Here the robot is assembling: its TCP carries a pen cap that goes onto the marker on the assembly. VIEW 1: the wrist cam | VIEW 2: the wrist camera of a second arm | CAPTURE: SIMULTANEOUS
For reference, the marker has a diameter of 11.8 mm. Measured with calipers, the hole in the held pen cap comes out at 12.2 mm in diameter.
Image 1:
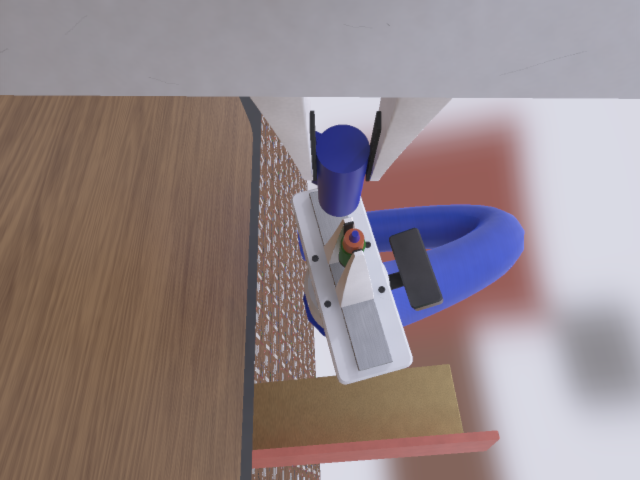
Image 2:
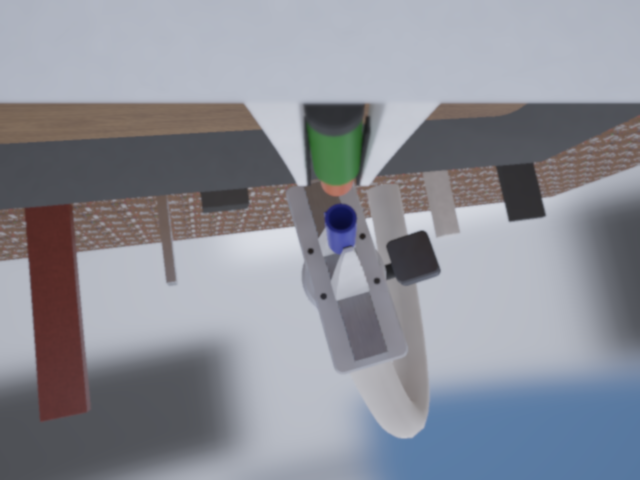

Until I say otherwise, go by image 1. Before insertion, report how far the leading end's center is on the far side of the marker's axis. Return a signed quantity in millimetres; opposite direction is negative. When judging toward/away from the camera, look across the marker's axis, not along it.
-5.2

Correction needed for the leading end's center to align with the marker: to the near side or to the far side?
far side

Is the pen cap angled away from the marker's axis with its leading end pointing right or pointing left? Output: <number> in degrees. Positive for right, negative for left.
0

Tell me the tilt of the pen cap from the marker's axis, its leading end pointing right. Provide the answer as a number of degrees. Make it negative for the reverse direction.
0

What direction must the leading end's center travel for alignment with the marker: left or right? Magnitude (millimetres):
right, 9.4 mm

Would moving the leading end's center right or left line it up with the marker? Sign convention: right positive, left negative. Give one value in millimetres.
9.4

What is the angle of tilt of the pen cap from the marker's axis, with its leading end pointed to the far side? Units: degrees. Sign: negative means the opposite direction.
0

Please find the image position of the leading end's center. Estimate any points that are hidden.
(339, 197)

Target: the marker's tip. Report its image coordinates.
(355, 233)

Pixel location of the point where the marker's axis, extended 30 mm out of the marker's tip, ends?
(359, 214)

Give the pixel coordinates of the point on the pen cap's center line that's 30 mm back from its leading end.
(341, 162)

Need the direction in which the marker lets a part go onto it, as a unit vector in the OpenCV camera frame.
[0.01, 0.27, 0.96]

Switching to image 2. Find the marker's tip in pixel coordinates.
(337, 190)

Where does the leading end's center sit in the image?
(340, 218)

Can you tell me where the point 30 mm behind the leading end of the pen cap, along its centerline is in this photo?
(341, 236)

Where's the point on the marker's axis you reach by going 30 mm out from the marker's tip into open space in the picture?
(338, 218)

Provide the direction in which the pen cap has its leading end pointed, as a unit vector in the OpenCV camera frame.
[-0.05, -0.28, -0.96]

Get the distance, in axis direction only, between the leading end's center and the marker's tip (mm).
60.8 mm

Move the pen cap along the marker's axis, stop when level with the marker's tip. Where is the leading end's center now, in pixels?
(339, 162)

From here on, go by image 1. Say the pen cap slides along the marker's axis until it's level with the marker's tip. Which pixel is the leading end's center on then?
(335, 240)

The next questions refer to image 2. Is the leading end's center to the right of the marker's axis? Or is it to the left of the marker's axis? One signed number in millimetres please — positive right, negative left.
1.1

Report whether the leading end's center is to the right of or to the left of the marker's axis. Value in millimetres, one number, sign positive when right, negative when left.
1.1
